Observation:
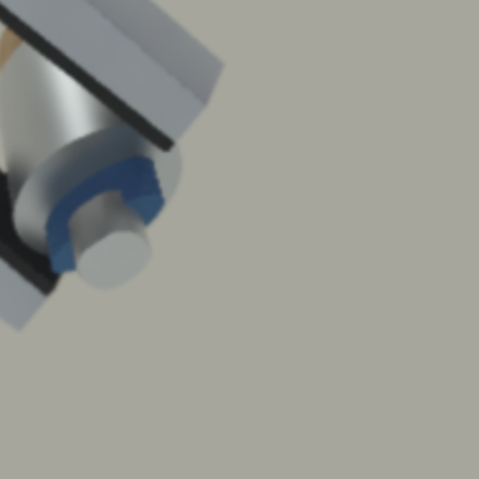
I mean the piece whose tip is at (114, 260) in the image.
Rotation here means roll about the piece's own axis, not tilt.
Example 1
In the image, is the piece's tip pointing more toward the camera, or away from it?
Toward
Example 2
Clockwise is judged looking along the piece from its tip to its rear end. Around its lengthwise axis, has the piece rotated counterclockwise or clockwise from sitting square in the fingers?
Clockwise
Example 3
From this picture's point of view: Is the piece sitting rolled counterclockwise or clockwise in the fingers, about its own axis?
Clockwise
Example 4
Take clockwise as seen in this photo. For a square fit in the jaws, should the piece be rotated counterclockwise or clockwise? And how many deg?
Counterclockwise, 18 degrees
